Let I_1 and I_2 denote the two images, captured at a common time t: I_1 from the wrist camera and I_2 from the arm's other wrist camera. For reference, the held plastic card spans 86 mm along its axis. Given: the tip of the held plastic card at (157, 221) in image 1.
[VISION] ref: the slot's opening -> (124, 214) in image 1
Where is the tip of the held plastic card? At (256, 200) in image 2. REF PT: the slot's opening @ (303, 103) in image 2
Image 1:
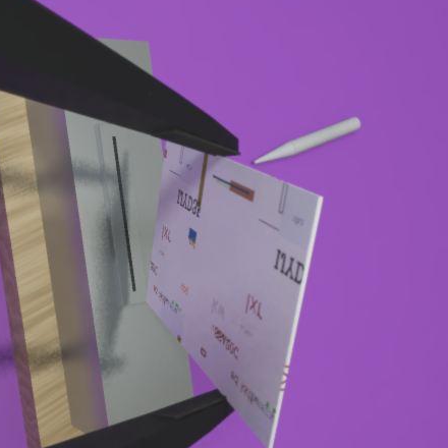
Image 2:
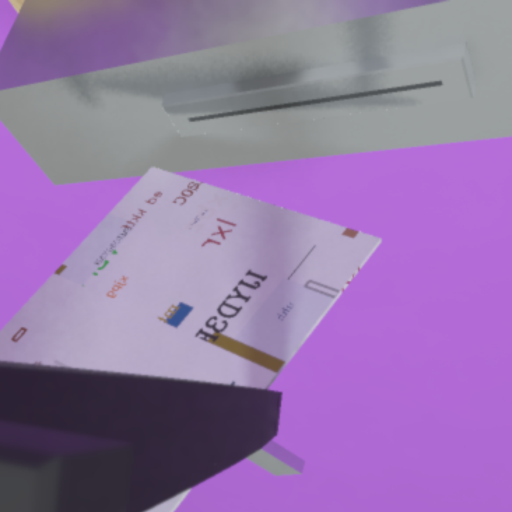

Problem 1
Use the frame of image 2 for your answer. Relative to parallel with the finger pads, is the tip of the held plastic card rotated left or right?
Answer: right

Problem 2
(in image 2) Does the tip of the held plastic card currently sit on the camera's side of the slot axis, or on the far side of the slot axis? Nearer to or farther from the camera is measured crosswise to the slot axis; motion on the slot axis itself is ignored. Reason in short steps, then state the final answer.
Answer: Image 2: tip at (256, 200), slot at (303, 103)
Image 1: tip at (157, 221), slot at (124, 214)
Let g be the gap along the axis, d the offset away from image 2's camera, and s the offset to the right in image 2
s ≈ -3.3 mm
In image 2 it looks 19.4 mm out along the axis: 0.74 g + 0.67 d + 0.01 s = 19.4
In image 1 it looks 3.7 mm across the axis (down is positive): 0.58 d - 0.82 s = 3.7
Solving: g = 24.7 mm, d = 1.7 mm
So: far side

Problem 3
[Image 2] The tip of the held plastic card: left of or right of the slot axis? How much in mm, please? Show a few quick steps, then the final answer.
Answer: Tip at (256, 200), slot at (303, 103)
Gap along the axis ≈ 24.6 mm
Pushed straight in, it lands at (286, 104)
Its miss has a component of 16.4 px left
Scale that way ≈ 4.91 px/mm
Offset = 16.4 / 4.91 = 3.3 mm
So: 3.3 mm left

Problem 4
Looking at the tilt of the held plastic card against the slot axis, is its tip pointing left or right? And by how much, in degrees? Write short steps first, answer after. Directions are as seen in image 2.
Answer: Tip at (256, 200)
30 mm back along its center line: (164, 308)
If it were straight, that would be at (215, 331)
The difference has a component of 55.8 px left
At about 5.44 px/mm, that's 55.8 / 5.44 = 10.3 mm
Its back end leans asin(10.3 / 30) = 20° that way, so its tip points right
So: 20° right

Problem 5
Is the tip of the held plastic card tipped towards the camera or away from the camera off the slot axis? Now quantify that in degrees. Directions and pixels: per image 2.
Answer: 1° towards

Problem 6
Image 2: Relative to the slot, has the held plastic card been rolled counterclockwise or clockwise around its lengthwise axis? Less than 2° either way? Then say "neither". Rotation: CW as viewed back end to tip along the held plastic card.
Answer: clockwise

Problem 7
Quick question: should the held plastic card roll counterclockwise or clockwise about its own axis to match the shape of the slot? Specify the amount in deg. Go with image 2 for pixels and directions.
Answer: 8° counterclockwise
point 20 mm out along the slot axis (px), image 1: (149, 210)
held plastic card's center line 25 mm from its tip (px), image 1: (185, 243)
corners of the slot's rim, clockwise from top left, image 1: (112, 139), (115, 139), (135, 288), (132, 288)
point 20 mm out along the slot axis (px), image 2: (280, 180)
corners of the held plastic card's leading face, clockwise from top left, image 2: (157, 167), (374, 235), (374, 238), (158, 170)
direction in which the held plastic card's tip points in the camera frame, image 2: [0.62, -0.73, 0.30]
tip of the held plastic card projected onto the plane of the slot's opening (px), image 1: (125, 225)

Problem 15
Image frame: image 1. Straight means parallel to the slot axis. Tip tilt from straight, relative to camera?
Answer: 11° away from the camera.
